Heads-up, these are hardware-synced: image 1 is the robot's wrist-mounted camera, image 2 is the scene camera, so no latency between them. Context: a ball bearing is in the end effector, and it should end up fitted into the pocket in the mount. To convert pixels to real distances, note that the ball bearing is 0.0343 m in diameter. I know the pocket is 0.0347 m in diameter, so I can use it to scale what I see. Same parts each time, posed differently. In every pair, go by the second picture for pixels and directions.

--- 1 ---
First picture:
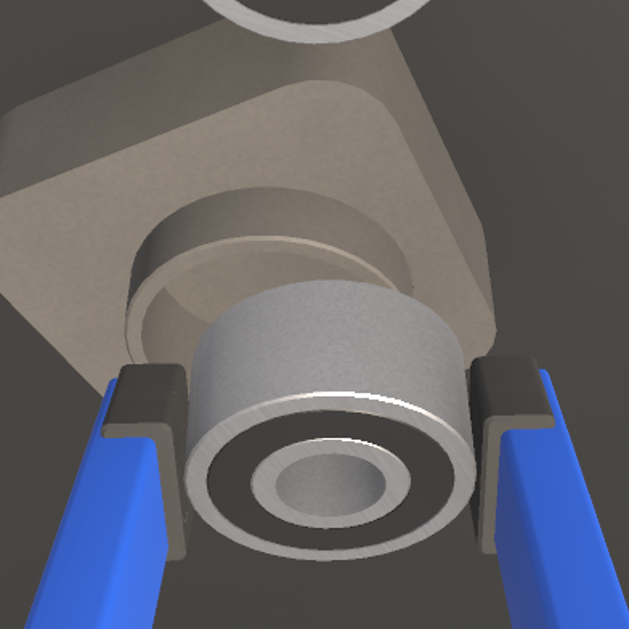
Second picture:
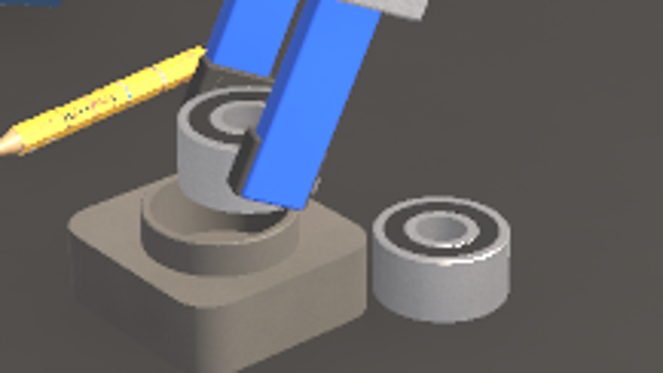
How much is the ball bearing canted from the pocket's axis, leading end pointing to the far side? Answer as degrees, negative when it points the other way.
1

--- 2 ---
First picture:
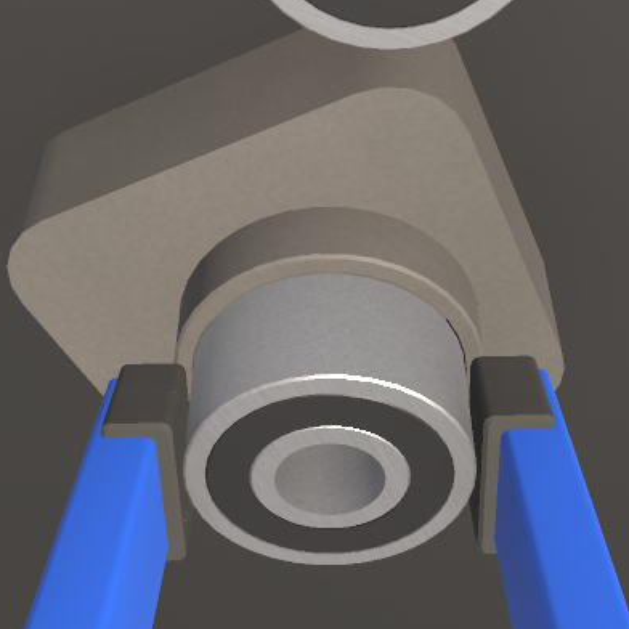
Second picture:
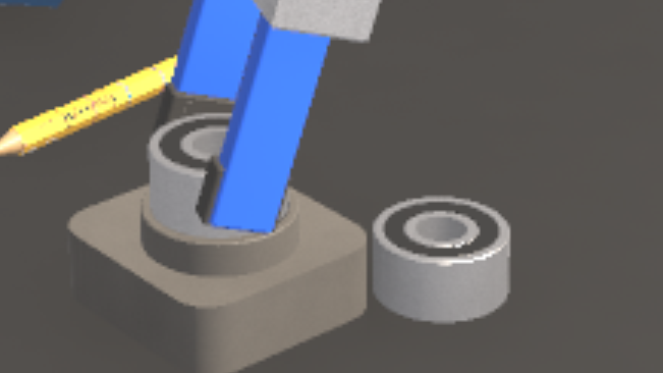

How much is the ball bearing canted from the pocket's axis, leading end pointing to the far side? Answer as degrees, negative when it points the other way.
0
